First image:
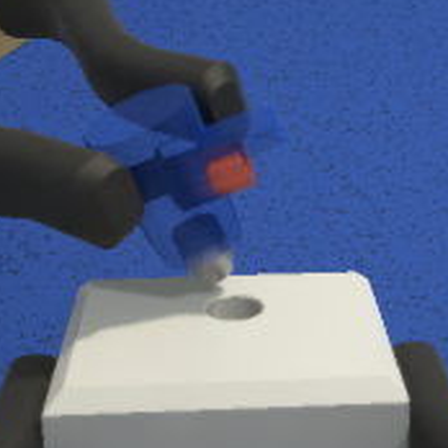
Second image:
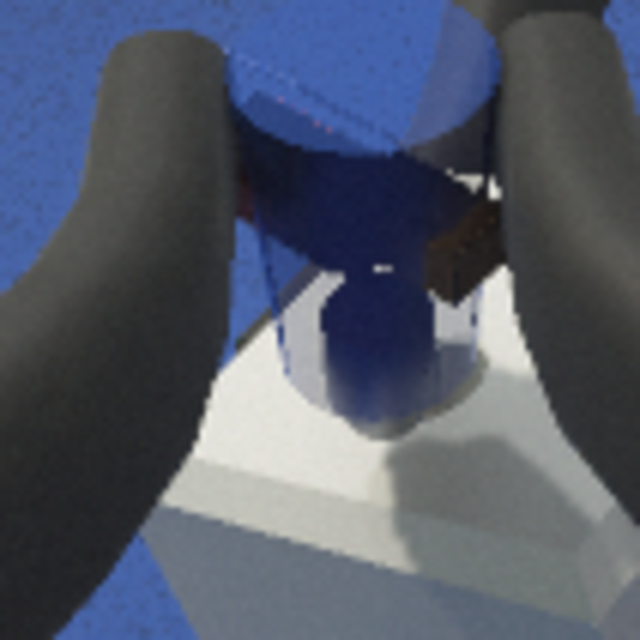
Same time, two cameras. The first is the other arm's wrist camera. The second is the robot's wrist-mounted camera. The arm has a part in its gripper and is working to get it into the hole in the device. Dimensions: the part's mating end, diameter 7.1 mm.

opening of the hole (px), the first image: [233, 306]
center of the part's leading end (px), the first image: [217, 274]
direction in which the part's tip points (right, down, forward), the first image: [0.37, 0.83, 0.41]
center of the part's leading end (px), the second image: [383, 413]
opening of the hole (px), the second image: [429, 379]
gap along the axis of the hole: 2.5 mm
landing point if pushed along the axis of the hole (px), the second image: [399, 444]
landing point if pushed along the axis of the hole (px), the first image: [218, 289]
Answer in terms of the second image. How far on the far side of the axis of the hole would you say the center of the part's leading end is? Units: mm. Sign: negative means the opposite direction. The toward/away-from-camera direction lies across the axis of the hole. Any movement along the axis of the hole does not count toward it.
-5.0
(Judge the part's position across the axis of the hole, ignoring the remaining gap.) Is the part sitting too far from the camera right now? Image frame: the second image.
No
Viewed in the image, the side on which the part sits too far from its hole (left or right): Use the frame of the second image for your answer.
Left
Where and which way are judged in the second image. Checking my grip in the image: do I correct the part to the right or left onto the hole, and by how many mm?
Right, 3.6 mm
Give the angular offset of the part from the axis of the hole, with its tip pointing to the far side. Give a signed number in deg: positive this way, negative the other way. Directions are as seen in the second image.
16
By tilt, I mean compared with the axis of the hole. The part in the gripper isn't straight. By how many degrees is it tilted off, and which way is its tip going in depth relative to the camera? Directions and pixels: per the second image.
16°, tip away from the camera
